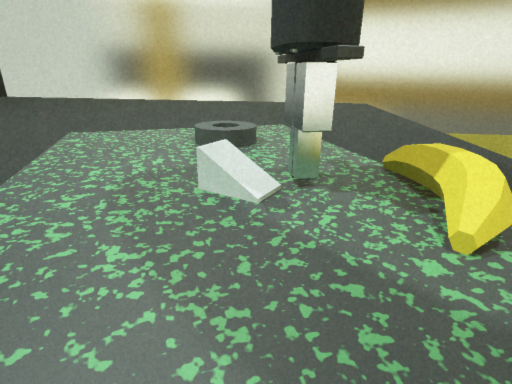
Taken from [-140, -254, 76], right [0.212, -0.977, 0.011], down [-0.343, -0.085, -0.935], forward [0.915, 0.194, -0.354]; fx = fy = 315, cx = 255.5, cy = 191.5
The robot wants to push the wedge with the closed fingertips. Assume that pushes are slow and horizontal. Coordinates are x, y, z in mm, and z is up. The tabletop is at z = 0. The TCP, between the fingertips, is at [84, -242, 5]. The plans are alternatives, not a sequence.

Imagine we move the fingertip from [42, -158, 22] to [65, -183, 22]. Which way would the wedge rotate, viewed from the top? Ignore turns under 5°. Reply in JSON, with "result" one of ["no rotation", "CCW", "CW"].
{"result": "CW"}

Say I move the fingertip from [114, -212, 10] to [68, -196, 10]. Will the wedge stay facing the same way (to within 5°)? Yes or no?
Yes

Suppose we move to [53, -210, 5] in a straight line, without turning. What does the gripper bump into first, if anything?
The wedge
